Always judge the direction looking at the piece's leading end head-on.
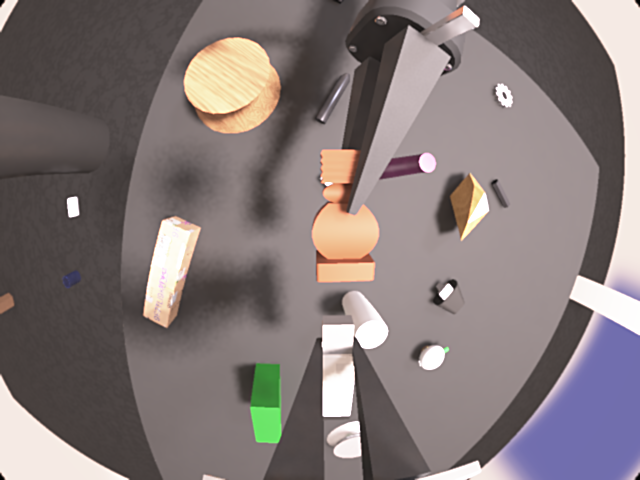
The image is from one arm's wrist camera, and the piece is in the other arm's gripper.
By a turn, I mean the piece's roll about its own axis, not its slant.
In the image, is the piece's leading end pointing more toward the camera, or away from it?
away
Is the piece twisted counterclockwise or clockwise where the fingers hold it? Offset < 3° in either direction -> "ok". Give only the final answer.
counterclockwise
